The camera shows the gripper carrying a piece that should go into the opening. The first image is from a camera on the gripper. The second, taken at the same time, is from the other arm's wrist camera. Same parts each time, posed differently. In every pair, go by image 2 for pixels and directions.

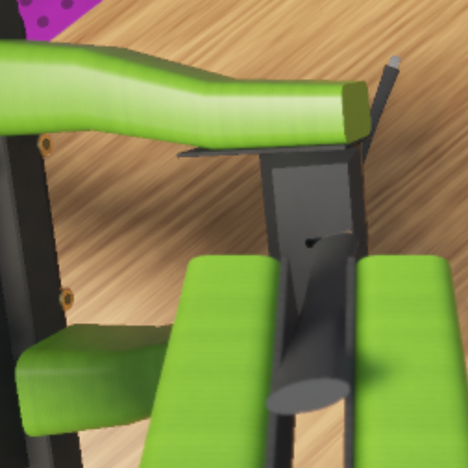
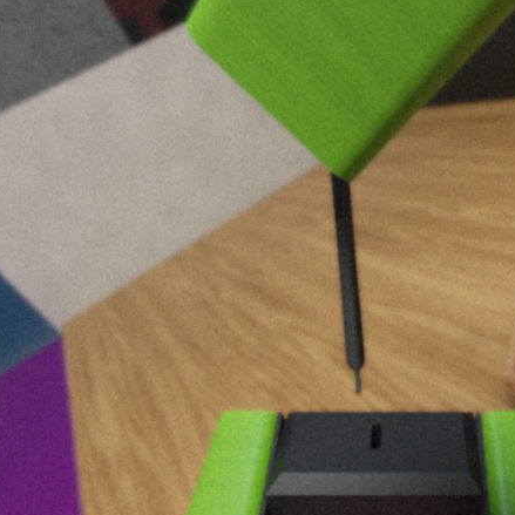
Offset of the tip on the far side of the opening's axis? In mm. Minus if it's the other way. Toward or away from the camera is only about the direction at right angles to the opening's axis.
3.6
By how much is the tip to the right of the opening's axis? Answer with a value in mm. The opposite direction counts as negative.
-2.1
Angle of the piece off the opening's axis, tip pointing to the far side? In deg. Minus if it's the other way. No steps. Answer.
0
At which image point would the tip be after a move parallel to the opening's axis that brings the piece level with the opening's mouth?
(361, 420)
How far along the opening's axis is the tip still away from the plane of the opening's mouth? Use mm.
7.1 mm

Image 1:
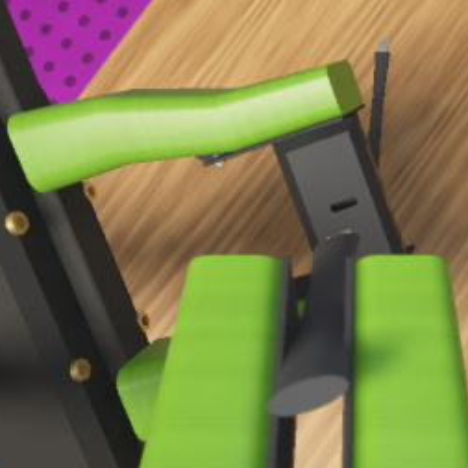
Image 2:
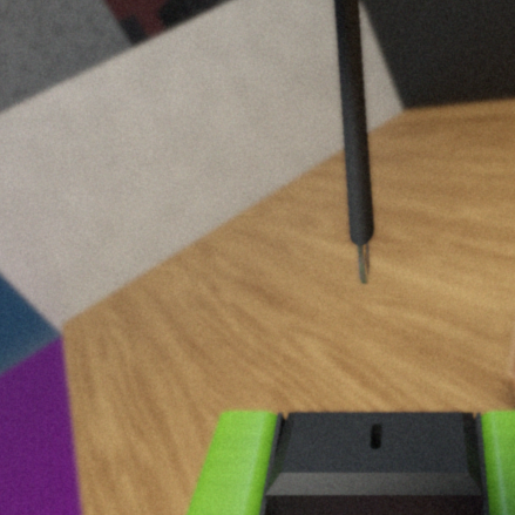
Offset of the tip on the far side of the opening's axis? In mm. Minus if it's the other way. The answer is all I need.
0.1
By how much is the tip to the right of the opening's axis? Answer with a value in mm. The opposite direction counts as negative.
0.0
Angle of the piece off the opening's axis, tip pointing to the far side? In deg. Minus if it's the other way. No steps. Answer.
0
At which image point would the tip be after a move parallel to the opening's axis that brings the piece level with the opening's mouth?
(376, 435)
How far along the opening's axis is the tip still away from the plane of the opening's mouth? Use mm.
27.0 mm
